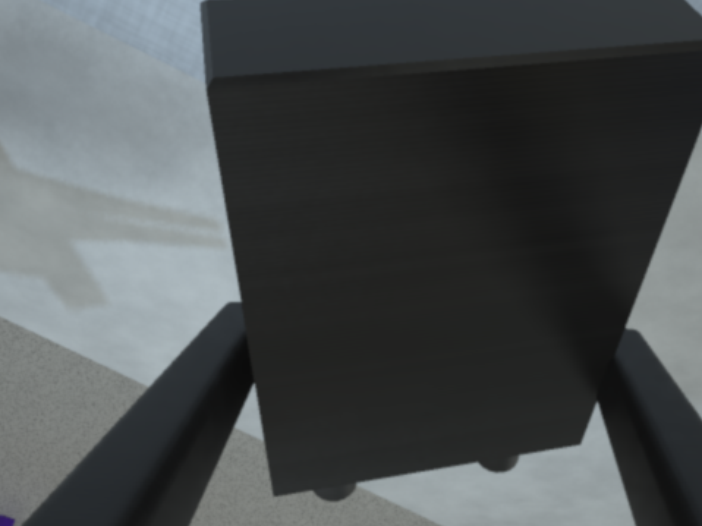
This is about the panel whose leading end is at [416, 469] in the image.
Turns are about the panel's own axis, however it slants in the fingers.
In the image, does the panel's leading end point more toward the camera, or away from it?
Away
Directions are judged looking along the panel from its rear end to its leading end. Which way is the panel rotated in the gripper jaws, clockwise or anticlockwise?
Anticlockwise
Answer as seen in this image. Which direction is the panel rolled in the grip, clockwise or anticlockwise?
Anticlockwise
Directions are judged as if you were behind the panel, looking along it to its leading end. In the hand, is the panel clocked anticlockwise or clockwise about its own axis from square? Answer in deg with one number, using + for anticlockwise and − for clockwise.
17
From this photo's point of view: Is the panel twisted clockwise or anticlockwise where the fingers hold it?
Anticlockwise
